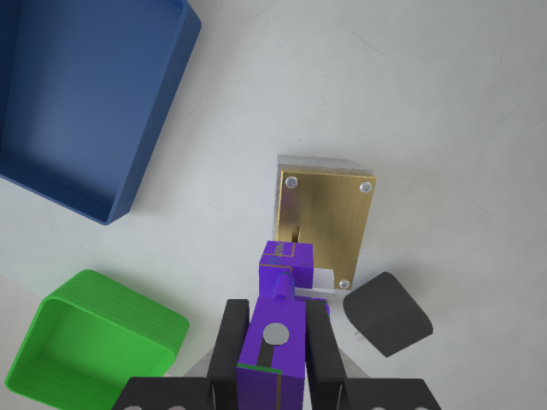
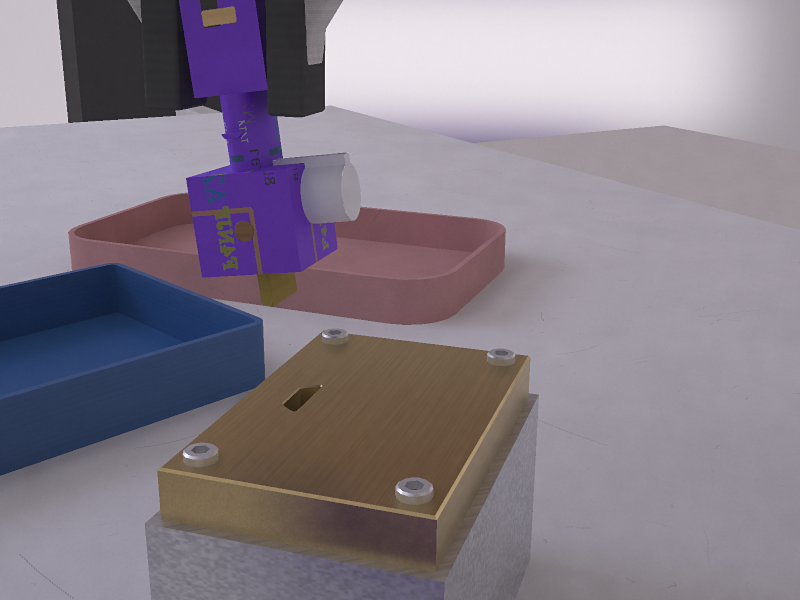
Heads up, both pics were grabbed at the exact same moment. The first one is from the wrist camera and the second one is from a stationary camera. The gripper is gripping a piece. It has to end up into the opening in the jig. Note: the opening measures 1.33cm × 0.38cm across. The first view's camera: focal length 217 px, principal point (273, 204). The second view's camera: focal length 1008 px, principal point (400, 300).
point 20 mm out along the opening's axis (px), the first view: (299, 256)
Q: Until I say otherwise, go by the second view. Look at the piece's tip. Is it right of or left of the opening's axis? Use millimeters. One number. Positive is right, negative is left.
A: -4
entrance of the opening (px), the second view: (300, 396)
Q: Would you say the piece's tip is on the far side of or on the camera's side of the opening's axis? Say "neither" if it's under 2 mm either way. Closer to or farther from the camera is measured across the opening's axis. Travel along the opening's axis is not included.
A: far side
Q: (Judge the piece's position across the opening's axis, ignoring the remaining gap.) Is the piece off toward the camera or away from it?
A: away
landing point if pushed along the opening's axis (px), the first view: (287, 235)
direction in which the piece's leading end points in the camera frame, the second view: [0.11, 0.97, 0.23]
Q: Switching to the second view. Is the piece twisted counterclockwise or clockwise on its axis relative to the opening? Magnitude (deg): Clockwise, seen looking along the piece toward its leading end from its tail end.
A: 3° counterclockwise
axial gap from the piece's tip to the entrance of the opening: 20 mm
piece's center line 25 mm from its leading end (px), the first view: (285, 287)
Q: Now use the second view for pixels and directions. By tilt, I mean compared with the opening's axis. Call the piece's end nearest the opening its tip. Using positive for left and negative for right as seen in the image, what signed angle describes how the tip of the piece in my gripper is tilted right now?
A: -6°
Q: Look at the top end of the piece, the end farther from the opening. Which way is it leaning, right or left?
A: Left
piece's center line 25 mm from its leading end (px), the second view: (259, 173)
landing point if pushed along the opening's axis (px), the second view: (280, 392)
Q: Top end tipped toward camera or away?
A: away
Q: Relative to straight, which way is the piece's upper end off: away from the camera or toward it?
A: Its upper end is off away from the camera.
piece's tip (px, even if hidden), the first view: (290, 254)
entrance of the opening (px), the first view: (295, 236)
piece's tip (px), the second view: (277, 299)
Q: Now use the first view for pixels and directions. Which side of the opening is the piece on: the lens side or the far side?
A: the lens side
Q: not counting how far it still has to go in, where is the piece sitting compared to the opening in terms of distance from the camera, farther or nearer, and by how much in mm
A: nearer, 2 mm
